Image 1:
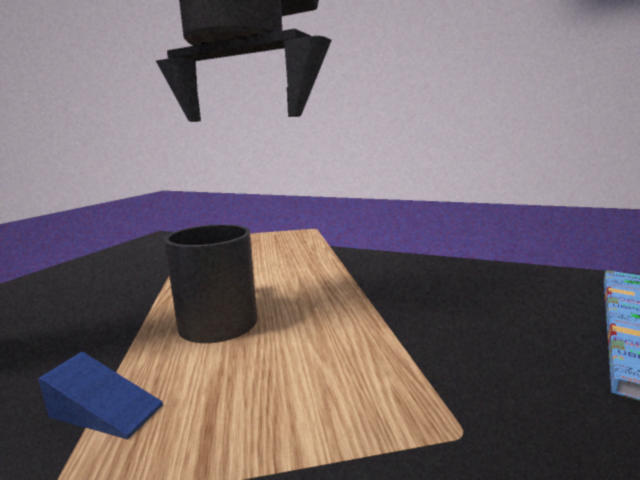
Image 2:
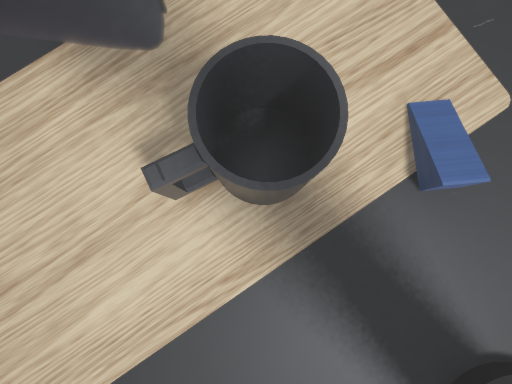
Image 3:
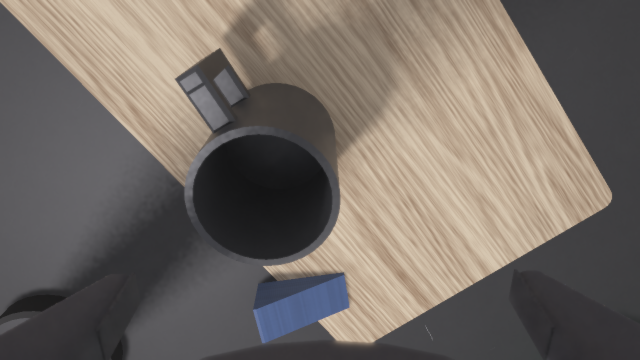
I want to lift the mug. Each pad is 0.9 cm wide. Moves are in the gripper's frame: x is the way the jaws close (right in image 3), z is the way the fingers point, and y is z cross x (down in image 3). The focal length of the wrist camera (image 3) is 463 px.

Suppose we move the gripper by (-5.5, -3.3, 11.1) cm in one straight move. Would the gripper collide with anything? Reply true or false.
false

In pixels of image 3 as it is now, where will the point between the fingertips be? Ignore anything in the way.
(194, 64)

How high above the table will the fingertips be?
5.8 cm

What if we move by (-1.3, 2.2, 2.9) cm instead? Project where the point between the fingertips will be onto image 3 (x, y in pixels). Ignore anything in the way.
(281, 285)

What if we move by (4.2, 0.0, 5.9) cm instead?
(439, 182)
